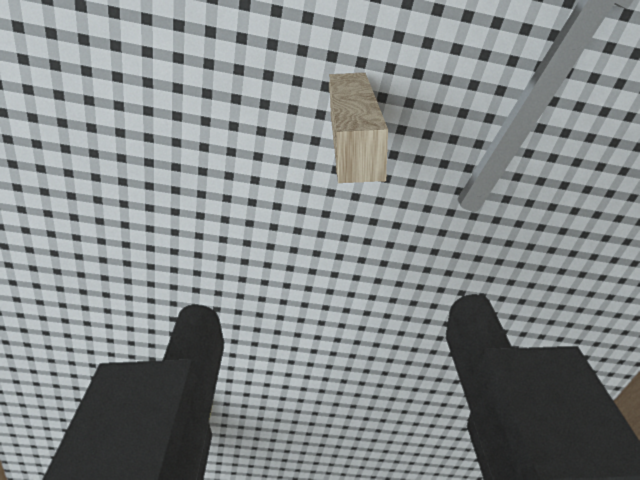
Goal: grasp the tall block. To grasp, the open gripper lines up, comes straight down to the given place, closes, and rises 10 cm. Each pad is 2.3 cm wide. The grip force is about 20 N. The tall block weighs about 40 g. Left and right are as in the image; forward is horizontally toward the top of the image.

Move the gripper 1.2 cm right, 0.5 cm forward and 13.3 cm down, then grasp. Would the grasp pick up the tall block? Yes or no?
Yes

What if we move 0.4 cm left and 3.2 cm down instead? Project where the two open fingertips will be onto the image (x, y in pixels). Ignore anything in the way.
[224, 265] and [412, 258]

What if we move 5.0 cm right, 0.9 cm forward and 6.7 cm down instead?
[363, 197] and [526, 191]

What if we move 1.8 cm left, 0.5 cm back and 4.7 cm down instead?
[199, 253] and [370, 246]

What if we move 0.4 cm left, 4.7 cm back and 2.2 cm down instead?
[235, 371] and [405, 365]

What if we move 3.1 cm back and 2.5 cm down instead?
[242, 338] and [418, 331]

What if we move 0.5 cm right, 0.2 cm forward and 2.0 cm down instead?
[246, 281] and [447, 274]

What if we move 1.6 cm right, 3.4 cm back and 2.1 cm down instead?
[282, 349] and [459, 343]

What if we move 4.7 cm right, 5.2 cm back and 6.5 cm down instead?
[350, 306] and [490, 301]
